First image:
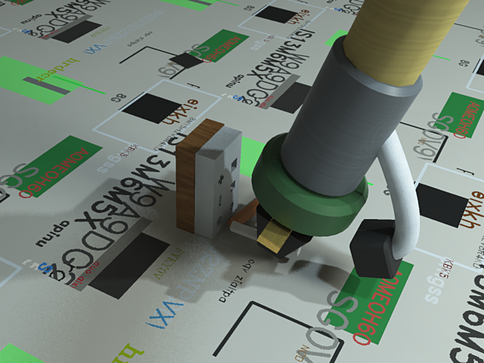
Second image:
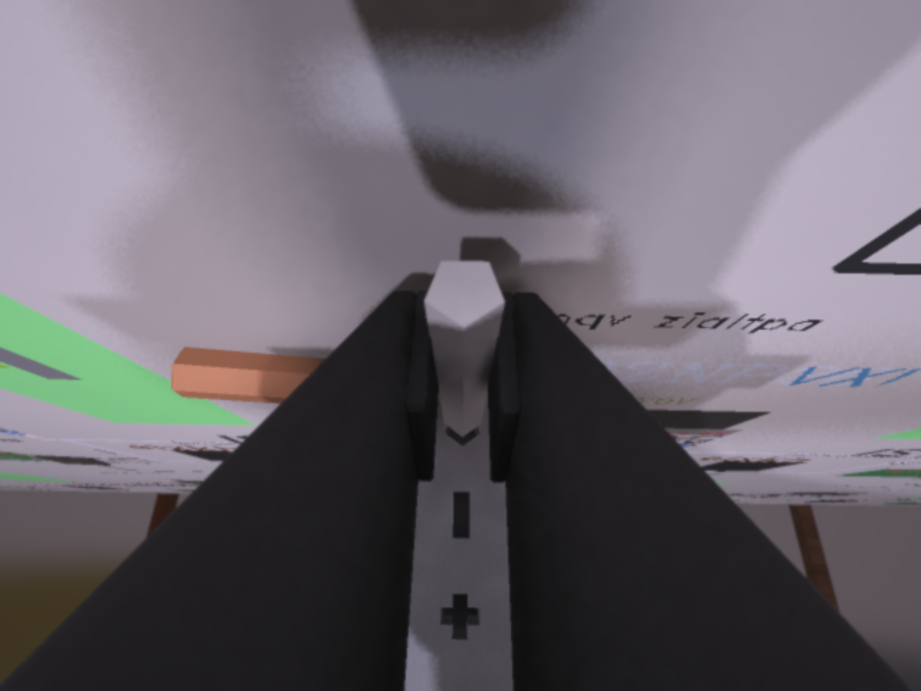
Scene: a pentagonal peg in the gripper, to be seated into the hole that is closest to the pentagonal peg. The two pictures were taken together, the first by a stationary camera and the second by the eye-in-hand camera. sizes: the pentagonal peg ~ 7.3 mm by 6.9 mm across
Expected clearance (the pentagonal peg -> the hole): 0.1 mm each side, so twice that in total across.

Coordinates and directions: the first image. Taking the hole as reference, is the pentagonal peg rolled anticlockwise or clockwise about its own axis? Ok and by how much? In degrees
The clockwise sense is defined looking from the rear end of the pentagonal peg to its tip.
0°
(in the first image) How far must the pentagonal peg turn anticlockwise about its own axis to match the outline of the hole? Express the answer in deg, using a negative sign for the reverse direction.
0
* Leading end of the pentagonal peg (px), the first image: (232, 225)
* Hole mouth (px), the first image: (219, 220)
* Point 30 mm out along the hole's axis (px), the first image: (258, 235)
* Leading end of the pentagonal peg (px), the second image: (462, 417)
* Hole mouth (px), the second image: (462, 427)
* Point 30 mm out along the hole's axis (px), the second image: (463, 387)
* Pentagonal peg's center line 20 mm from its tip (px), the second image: (463, 386)
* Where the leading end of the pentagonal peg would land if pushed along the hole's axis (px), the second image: (462, 427)
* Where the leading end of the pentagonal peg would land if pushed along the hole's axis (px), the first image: (219, 220)
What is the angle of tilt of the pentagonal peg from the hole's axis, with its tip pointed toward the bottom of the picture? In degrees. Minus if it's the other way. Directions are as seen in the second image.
0
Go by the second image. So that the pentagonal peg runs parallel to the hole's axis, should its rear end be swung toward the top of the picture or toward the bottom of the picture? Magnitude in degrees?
0°
